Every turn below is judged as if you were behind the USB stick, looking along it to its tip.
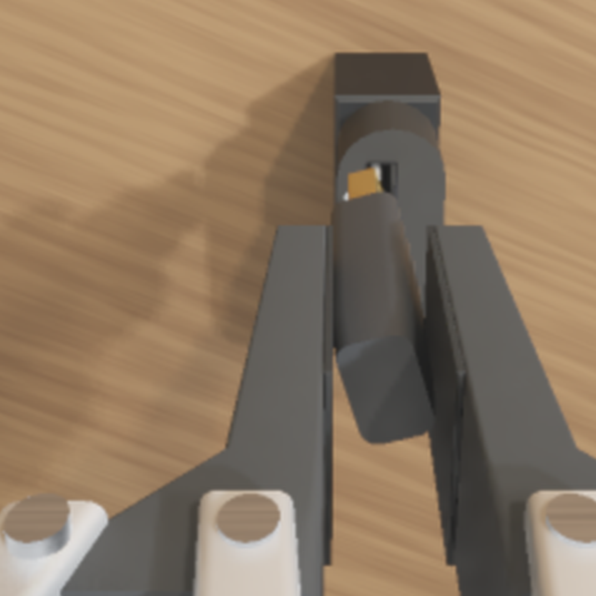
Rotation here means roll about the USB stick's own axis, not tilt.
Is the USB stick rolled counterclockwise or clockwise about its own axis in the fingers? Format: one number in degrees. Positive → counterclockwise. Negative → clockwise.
16
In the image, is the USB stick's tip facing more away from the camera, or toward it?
Away
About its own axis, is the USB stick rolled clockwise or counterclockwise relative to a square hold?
Counterclockwise
